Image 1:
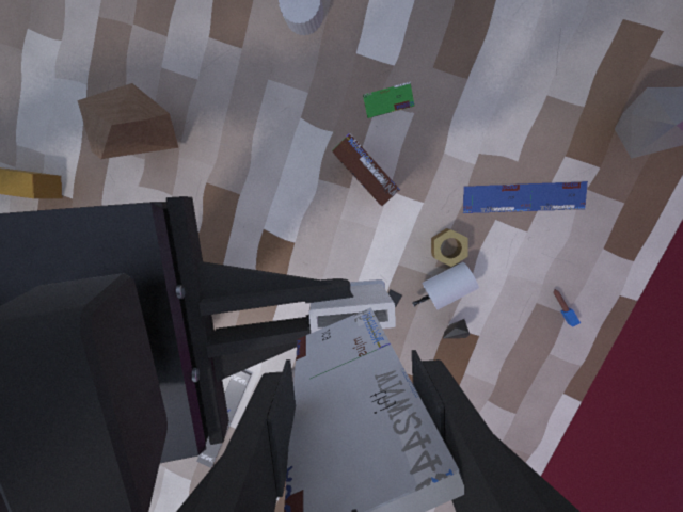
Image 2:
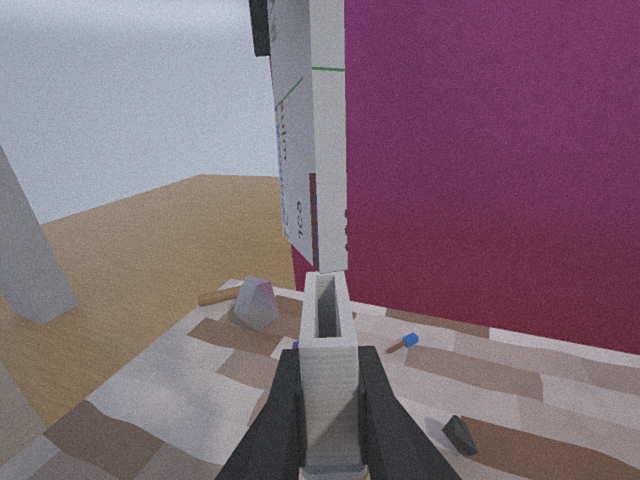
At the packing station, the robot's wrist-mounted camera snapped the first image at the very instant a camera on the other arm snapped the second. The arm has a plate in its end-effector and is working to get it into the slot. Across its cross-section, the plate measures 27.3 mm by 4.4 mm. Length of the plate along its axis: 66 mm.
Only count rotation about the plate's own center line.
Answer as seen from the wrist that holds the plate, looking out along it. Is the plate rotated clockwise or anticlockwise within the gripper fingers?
Anticlockwise

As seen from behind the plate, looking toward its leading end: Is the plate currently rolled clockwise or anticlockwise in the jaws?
Anticlockwise

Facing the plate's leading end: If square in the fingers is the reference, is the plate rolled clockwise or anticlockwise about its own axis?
Clockwise

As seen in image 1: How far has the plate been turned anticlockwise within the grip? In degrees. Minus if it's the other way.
18.0
